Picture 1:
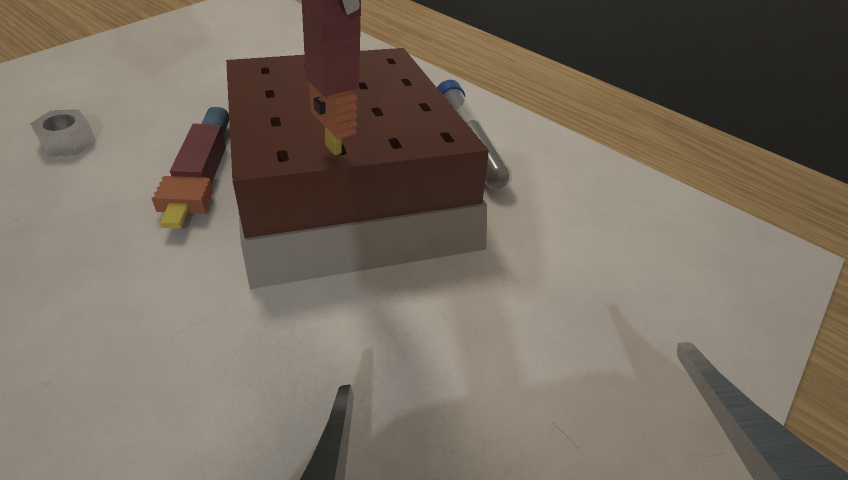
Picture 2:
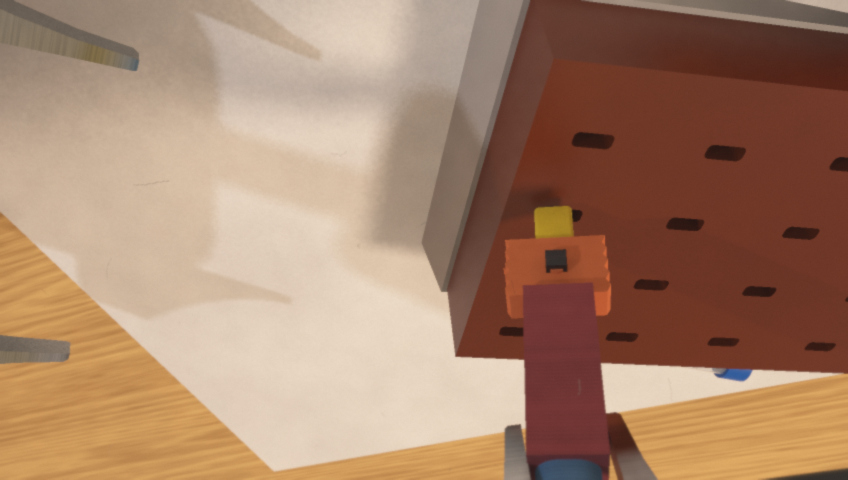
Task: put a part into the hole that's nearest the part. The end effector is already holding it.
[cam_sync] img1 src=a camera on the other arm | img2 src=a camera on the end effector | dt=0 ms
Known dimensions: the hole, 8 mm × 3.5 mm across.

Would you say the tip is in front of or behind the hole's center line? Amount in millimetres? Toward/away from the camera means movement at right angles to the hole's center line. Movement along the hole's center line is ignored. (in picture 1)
in front, 3.8 mm

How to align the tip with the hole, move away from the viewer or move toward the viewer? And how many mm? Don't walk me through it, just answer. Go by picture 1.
away, 3.8 mm

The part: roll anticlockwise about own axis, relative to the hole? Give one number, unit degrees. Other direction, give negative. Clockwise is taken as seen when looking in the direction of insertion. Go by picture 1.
18

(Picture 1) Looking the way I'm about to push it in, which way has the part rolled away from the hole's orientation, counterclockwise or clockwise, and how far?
Counterclockwise, 18°.

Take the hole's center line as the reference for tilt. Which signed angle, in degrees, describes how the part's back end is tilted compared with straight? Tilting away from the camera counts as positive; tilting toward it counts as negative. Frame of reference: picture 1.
-8°

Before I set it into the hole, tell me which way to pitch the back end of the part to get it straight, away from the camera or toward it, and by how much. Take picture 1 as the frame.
Away from the camera by 8°

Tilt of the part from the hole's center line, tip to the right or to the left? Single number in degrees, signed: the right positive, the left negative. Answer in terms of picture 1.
-3
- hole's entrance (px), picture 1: (340, 149)
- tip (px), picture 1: (333, 149)
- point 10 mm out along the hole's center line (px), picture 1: (338, 122)
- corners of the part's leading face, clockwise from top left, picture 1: (324, 144), (331, 142), (342, 153), (334, 156)
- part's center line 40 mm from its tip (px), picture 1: (331, 30)
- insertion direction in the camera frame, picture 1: [-0.03, 0.79, 0.61]
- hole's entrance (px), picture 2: (562, 215)
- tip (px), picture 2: (552, 211)
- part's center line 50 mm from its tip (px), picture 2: (566, 436)
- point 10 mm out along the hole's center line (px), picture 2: (572, 250)
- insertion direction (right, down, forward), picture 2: [-0.07, -0.71, 0.70]
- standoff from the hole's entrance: 2.3 mm
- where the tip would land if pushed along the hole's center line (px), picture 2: (550, 203)
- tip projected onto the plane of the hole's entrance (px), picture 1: (333, 155)

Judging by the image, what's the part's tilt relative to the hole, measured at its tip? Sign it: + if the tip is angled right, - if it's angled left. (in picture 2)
8°

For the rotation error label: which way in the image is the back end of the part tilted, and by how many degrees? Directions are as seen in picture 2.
Left, 8°

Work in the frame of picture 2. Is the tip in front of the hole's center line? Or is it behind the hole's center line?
in front

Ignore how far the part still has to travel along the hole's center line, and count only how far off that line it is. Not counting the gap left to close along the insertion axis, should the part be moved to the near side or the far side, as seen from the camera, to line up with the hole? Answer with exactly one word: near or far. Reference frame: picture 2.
far
